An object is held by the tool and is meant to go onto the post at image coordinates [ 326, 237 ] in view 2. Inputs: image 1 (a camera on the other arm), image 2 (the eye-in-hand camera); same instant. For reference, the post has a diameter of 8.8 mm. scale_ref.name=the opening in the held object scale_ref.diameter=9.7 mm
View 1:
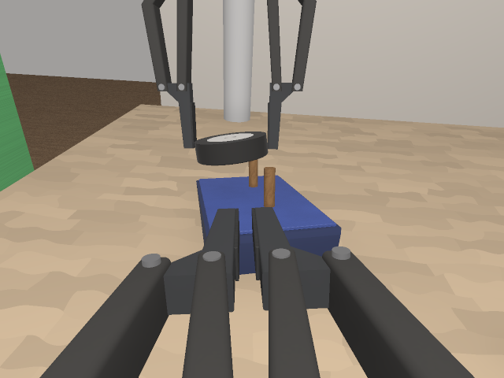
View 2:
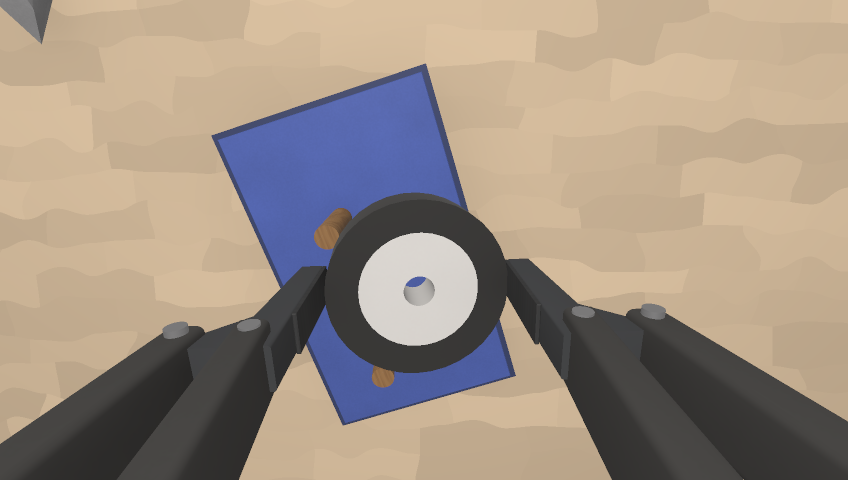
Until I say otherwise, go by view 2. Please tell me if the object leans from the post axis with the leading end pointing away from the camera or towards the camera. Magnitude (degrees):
3° away
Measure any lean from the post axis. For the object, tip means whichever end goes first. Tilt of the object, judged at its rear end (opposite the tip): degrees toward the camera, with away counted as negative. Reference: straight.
3°
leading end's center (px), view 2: (413, 274)
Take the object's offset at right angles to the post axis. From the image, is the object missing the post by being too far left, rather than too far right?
No
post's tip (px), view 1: (269, 168)
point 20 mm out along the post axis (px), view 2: (312, 255)
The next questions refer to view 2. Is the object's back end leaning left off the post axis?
no
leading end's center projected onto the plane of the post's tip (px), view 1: (233, 164)
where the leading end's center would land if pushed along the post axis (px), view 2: (413, 268)
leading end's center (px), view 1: (232, 157)
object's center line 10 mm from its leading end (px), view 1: (231, 144)
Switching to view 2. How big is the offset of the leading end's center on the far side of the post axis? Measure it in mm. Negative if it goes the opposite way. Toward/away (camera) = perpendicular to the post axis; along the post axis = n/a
1
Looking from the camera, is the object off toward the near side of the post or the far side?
Far side
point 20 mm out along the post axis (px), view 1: (270, 141)
